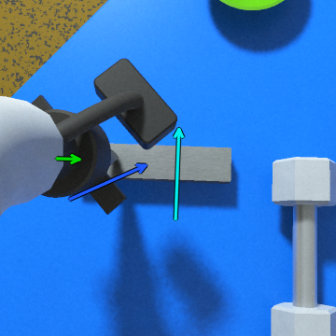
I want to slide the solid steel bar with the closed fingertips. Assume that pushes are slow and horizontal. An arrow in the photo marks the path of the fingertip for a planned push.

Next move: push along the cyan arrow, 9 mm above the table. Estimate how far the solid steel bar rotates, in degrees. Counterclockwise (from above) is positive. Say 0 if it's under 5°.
39
